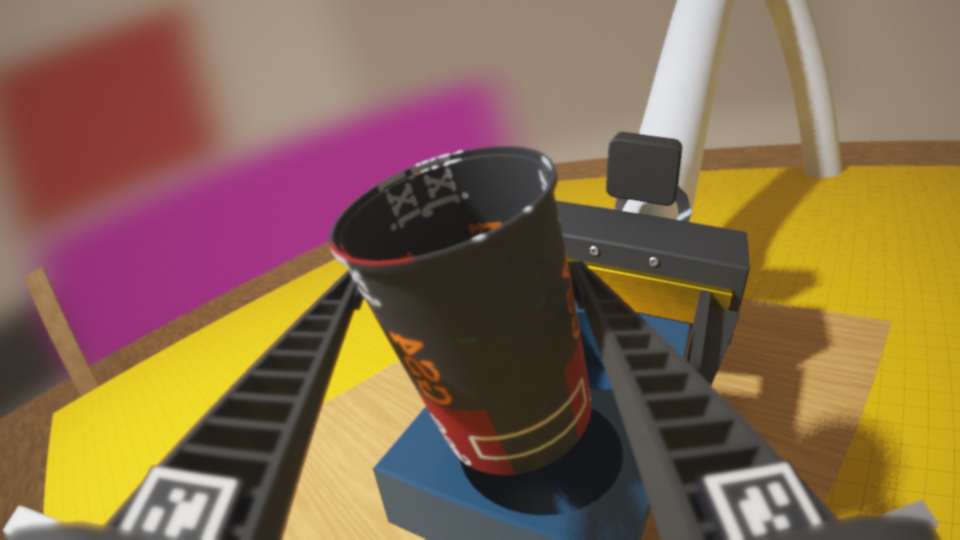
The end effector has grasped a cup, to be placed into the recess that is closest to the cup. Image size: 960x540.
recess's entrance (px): (541, 448)
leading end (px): (517, 412)
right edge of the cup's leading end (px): (591, 402)
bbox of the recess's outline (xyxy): [459, 393, 622, 515]
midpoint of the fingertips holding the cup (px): (469, 268)
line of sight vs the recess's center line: 42 degrees
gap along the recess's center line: 10 mm
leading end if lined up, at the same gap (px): (543, 427)
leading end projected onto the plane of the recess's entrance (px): (516, 432)
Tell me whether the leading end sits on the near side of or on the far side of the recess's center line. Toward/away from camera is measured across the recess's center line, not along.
far side
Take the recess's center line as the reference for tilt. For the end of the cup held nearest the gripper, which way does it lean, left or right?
left
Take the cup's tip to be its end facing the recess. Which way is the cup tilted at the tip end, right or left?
Right
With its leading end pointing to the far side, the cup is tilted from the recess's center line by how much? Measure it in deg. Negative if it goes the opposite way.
7
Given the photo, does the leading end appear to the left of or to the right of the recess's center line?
left
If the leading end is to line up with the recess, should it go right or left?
right
